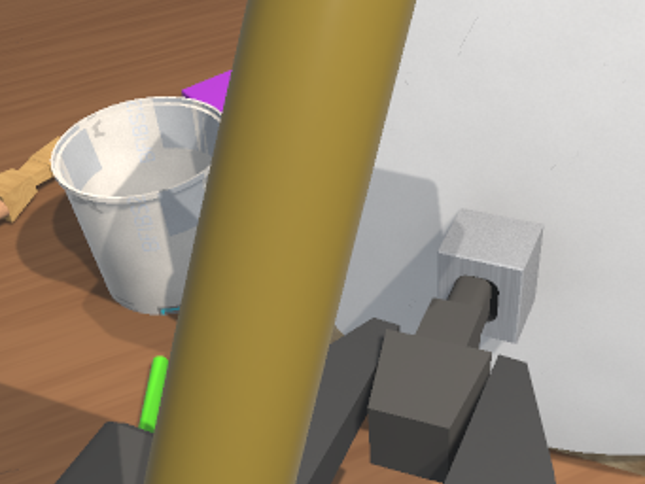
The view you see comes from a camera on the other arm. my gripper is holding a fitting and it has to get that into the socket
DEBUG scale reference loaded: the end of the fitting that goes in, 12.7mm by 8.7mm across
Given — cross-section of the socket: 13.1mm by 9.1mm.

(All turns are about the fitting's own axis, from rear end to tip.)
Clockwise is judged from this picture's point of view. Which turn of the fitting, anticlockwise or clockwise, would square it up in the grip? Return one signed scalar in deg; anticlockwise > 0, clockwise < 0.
-5

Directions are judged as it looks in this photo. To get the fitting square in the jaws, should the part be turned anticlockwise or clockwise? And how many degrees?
clockwise, 5°

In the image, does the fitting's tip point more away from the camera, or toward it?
away
